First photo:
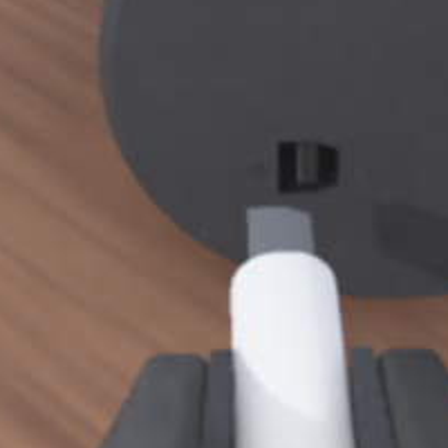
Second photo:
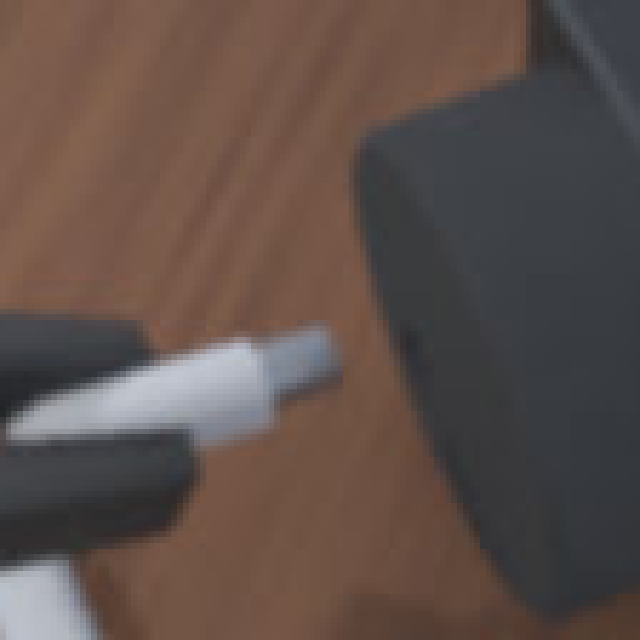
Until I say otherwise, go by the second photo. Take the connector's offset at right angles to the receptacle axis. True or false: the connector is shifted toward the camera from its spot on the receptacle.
False

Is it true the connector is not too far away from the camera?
No

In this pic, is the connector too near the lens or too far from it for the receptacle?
Too far

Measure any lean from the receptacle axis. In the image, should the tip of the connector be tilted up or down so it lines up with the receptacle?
up

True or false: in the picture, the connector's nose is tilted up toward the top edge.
False

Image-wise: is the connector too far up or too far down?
Too far up

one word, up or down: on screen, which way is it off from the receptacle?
up

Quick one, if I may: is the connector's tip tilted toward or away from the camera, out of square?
Away
